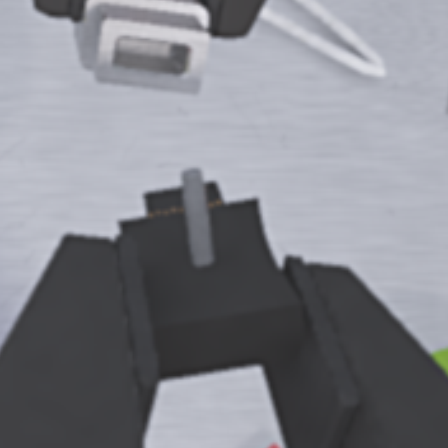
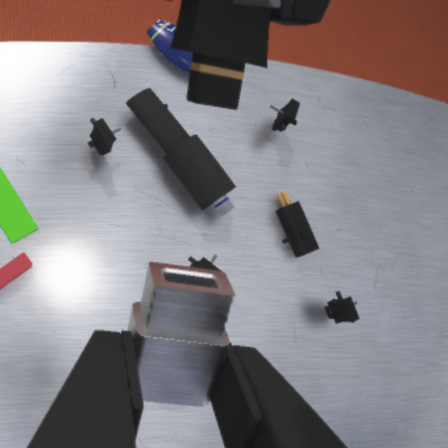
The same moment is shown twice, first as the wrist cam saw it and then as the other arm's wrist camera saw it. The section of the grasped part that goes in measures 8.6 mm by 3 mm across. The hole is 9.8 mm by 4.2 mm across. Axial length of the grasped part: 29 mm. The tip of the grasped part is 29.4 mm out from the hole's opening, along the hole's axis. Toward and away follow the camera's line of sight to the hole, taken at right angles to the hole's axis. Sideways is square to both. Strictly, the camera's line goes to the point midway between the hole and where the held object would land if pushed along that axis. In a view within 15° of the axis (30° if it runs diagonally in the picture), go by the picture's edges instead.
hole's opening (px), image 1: [152, 57]
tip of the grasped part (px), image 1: [181, 197]
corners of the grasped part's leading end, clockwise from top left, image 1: [143, 192], [215, 180], [217, 202], [147, 214]
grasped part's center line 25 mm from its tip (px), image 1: [216, 322]
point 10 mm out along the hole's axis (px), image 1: [162, 81]
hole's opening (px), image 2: [191, 278]
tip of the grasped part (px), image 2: [211, 105]
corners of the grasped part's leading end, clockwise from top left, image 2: [186, 100], [227, 106], [236, 110], [195, 103]
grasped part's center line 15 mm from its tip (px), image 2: [225, 19]
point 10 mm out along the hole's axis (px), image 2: [203, 226]
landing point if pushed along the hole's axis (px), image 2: [181, 259]
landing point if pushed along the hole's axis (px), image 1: [149, 107]

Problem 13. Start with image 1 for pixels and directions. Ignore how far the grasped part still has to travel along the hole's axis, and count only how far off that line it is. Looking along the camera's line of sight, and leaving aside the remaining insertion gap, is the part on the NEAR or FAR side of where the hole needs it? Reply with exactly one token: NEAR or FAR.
FAR

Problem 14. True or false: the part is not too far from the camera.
False

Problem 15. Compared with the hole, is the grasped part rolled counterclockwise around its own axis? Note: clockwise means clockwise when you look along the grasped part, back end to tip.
yes

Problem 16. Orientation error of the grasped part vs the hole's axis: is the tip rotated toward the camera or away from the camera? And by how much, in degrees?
toward, 2°

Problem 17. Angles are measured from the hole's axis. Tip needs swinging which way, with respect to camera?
Away from the camera.

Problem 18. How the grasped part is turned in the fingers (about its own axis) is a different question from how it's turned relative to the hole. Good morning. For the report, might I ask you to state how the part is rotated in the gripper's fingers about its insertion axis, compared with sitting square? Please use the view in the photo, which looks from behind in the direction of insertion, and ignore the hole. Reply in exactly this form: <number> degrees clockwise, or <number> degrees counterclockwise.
18 degrees counterclockwise

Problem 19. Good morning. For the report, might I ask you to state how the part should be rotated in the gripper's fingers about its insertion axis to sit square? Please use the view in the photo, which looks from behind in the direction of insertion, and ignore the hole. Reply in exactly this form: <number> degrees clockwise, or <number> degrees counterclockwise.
18 degrees clockwise

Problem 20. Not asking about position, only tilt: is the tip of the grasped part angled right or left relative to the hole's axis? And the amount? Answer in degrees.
right, 1°

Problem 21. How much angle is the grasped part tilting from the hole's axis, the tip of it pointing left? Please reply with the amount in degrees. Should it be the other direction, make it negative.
-1

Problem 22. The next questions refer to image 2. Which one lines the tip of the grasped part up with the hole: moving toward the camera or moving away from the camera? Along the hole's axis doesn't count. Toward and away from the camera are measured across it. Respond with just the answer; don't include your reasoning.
toward

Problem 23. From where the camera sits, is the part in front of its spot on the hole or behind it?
behind
